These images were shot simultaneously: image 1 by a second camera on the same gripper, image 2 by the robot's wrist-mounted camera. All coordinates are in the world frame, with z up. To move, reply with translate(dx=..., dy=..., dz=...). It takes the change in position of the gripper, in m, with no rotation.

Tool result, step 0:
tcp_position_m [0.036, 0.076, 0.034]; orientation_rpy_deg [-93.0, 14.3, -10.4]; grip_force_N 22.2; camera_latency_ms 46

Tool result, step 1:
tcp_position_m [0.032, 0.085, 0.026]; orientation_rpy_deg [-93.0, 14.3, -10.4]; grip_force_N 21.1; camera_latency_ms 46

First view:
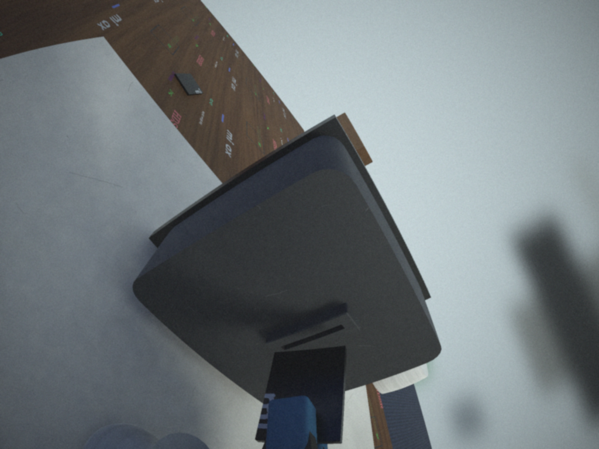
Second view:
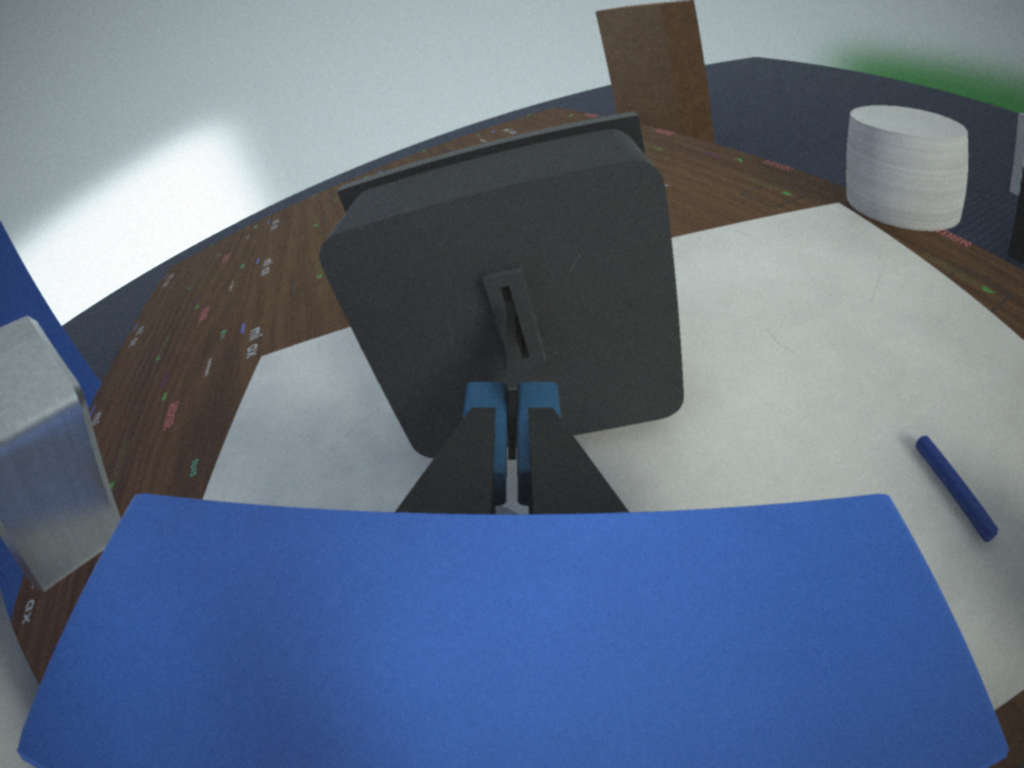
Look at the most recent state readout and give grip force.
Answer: 21.1 N
